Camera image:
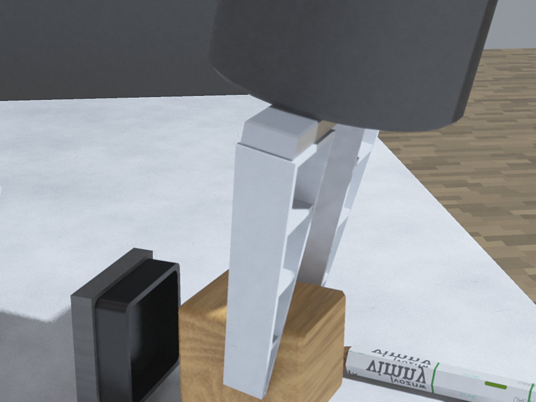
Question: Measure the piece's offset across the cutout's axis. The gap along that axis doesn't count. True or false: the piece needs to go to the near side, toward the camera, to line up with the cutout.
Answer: False
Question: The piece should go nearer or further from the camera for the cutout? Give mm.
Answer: Further, 2.3 mm.
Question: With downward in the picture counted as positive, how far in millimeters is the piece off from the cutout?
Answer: -3.7 mm
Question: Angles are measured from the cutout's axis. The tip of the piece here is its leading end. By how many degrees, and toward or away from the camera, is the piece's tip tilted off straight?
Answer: 5 degrees, away from the camera.
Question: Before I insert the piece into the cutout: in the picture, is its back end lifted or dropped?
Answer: Dropped
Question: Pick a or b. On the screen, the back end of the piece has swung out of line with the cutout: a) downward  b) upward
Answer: a
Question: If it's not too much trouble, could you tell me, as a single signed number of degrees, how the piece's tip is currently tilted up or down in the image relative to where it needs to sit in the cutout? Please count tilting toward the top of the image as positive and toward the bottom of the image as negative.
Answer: +3°
